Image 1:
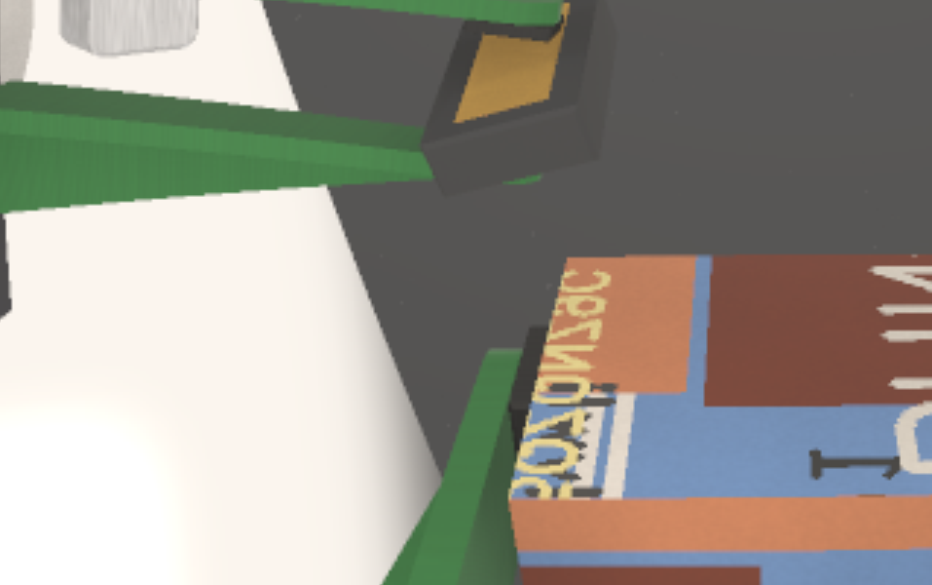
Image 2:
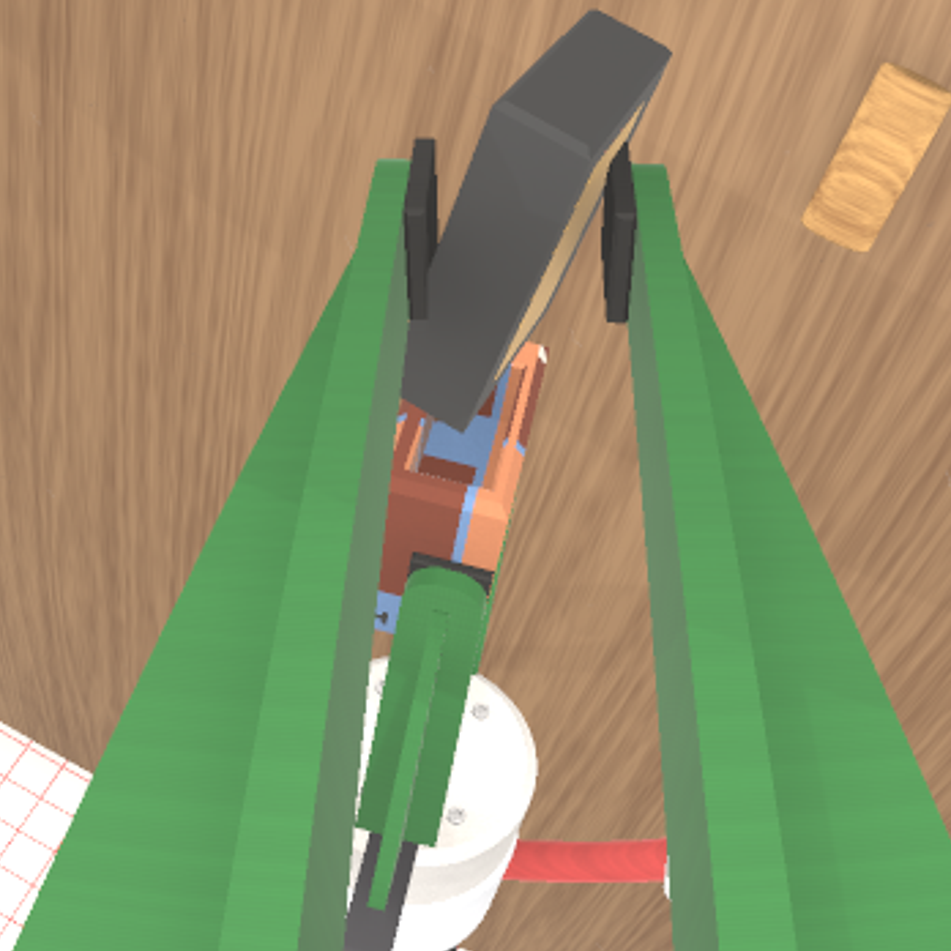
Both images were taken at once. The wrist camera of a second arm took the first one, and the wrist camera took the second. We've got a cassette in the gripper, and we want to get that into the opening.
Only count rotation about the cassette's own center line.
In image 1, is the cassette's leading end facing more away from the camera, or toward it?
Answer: toward
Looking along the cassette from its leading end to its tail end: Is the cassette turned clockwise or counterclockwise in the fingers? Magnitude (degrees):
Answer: counterclockwise, 24°
